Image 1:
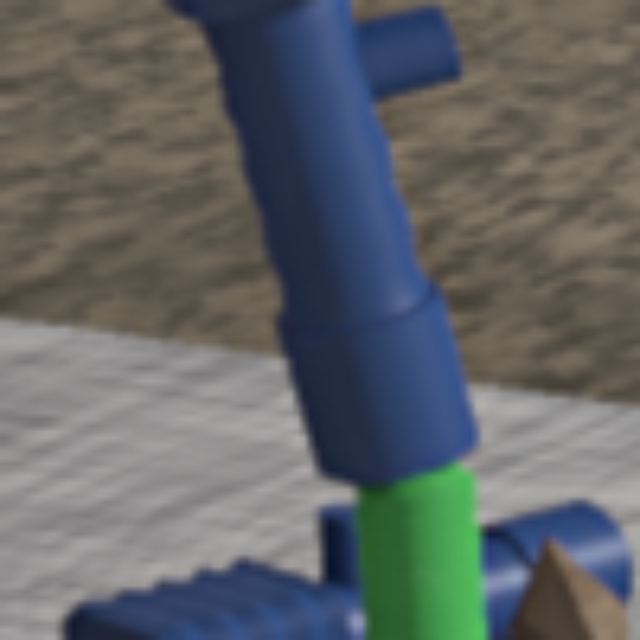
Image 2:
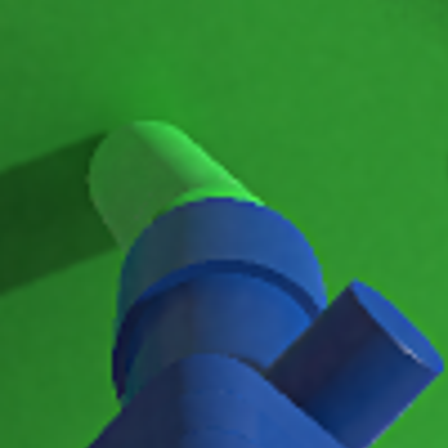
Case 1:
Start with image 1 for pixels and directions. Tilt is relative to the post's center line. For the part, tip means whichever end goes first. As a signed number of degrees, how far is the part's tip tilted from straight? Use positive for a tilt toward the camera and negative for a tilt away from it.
-3°
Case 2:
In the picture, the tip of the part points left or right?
right
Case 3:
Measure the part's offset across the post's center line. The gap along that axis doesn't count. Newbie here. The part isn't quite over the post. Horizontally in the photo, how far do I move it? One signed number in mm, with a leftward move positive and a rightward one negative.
-2 mm
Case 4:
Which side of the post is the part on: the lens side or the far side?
the lens side
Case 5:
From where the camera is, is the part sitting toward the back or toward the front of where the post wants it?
front
